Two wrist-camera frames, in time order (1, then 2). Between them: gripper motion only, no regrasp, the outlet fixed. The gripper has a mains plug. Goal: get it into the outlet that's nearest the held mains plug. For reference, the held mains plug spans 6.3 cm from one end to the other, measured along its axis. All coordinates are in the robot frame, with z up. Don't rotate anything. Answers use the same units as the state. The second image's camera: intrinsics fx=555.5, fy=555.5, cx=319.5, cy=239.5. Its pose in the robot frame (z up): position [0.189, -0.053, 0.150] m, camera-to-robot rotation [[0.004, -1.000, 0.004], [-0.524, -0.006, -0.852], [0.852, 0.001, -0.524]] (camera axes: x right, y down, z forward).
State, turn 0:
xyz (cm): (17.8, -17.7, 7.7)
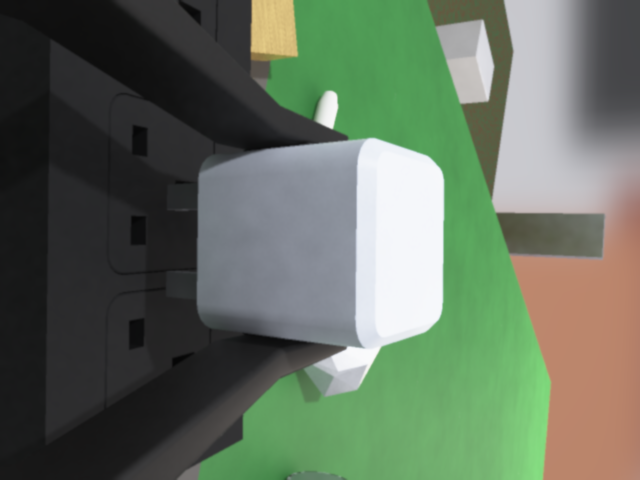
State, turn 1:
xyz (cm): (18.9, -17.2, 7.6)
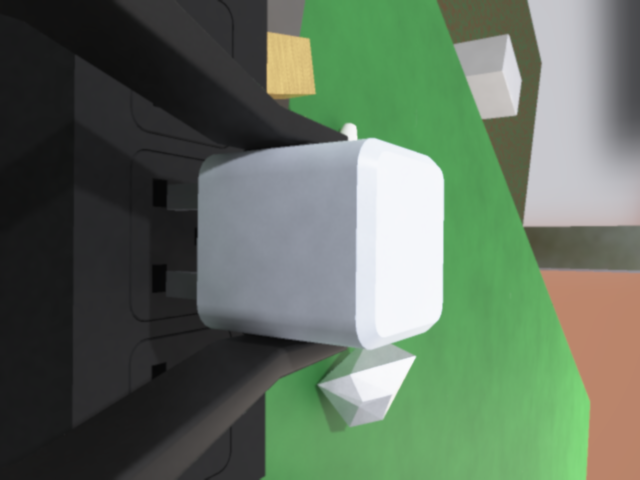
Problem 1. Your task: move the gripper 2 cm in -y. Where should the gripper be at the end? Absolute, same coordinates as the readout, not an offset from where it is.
(18.9, -19.2, 7.6)
